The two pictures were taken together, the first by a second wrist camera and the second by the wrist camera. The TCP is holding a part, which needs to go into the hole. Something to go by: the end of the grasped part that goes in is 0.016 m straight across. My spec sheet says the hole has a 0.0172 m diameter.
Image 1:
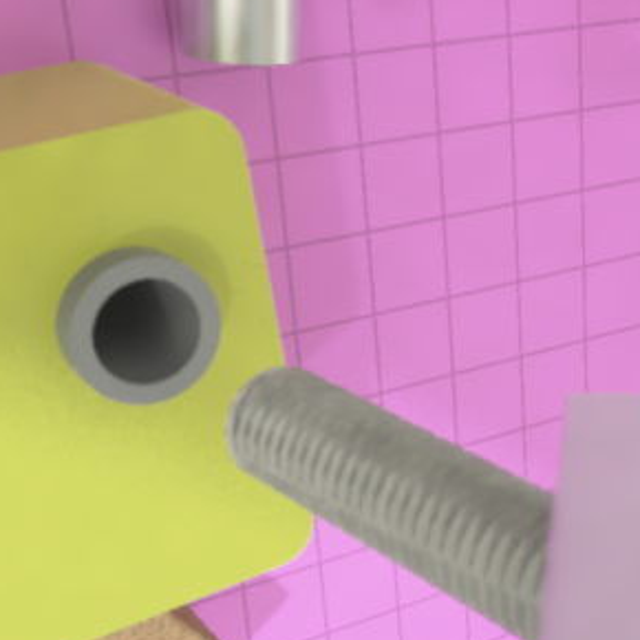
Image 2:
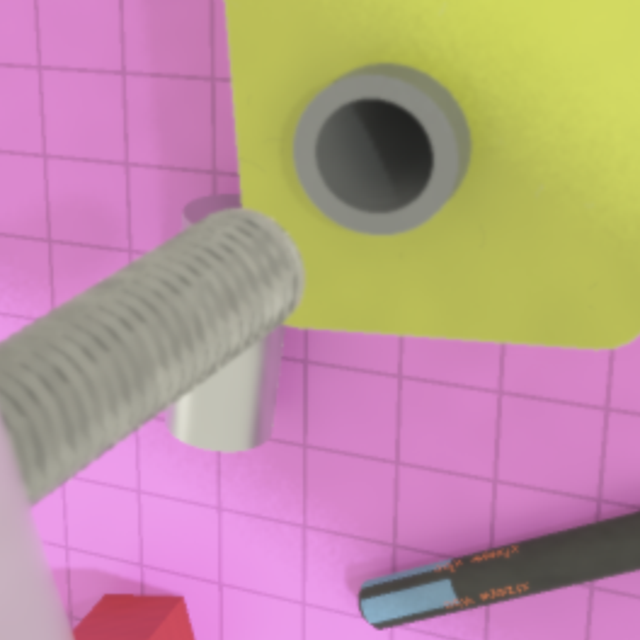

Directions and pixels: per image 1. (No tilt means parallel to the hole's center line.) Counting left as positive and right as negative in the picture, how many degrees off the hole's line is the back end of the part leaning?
-7°

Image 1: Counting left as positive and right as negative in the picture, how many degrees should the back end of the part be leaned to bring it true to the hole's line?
7°

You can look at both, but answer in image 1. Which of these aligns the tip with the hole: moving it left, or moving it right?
left

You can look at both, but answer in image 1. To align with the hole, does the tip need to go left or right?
left
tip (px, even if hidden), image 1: (276,420)
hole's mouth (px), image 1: (147,332)
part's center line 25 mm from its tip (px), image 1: (384,480)
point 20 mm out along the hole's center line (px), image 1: (196,370)
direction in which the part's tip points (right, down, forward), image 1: [-0.68, -0.30, 0.67]
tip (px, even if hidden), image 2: (248,267)
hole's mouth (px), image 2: (373,156)
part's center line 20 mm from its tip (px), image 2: (162,324)
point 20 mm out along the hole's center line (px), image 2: (326,200)
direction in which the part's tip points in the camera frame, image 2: [0.62, -0.34, 0.70]
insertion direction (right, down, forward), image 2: [0.53, -0.36, 0.77]
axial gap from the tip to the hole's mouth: 45.2 mm
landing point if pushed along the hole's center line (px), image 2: (366,159)
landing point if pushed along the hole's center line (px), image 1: (153,327)
